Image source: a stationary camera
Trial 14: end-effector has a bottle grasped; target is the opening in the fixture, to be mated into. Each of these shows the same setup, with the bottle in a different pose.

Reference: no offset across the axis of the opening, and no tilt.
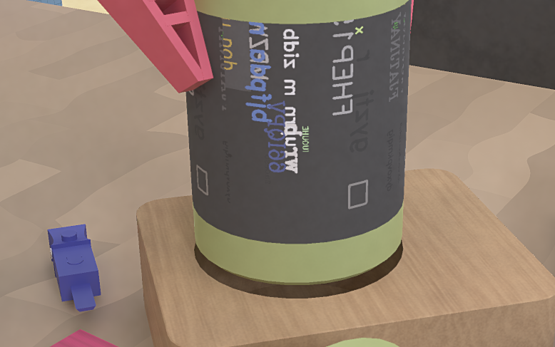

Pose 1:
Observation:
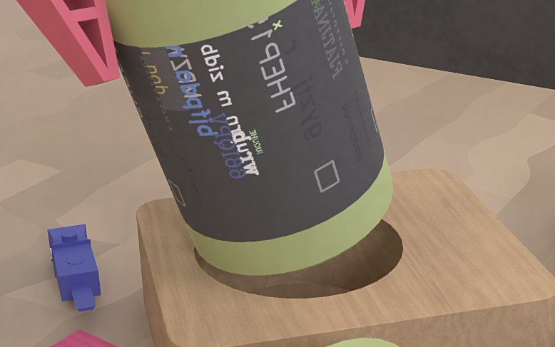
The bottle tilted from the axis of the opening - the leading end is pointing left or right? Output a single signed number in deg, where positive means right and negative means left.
15

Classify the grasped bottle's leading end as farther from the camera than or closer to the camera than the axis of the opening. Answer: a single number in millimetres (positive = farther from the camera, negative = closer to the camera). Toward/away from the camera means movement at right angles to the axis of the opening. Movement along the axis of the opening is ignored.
2

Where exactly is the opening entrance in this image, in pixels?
(298, 245)

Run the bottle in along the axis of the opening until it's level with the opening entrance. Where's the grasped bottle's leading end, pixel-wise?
(293, 241)

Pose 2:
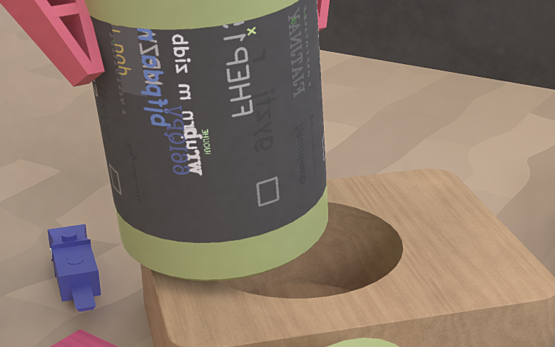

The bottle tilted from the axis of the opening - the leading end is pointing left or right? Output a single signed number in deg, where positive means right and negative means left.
3

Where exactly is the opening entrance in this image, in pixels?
(298, 245)

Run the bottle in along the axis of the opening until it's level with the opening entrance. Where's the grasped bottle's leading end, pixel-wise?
(226, 245)

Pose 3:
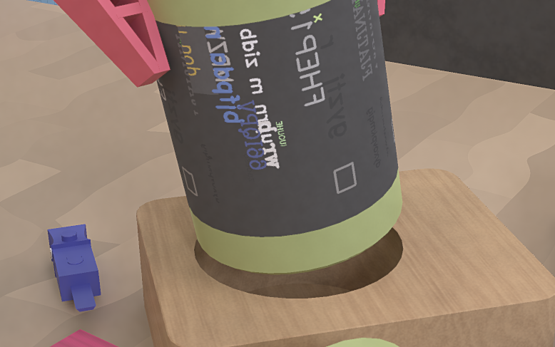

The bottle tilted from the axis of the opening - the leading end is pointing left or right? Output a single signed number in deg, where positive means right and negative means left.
9

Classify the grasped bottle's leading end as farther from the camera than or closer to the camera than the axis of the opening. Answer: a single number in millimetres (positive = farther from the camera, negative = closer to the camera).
0

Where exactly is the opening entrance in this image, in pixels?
(298, 245)

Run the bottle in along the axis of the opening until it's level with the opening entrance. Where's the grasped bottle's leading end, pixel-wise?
(299, 244)

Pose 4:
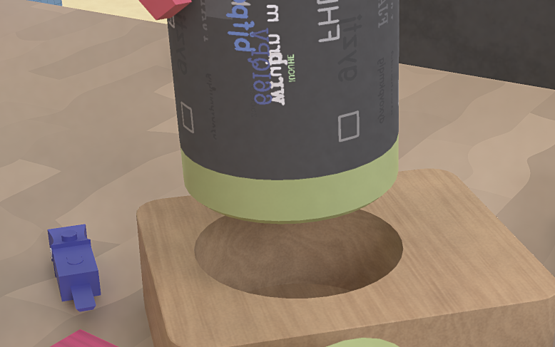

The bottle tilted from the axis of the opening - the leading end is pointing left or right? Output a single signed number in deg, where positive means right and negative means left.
2

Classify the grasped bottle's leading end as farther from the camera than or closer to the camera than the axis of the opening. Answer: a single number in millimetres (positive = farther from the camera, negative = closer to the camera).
-2

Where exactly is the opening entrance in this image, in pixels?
(298, 245)

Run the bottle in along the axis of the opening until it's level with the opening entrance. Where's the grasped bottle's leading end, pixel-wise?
(292, 247)
